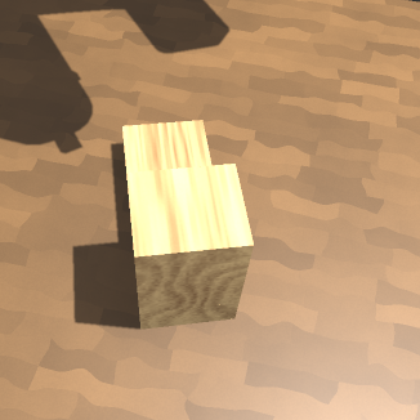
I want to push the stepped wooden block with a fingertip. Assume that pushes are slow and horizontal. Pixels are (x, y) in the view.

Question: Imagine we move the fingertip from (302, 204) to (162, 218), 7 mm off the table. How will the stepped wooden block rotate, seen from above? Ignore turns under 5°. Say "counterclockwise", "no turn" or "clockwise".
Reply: counterclockwise
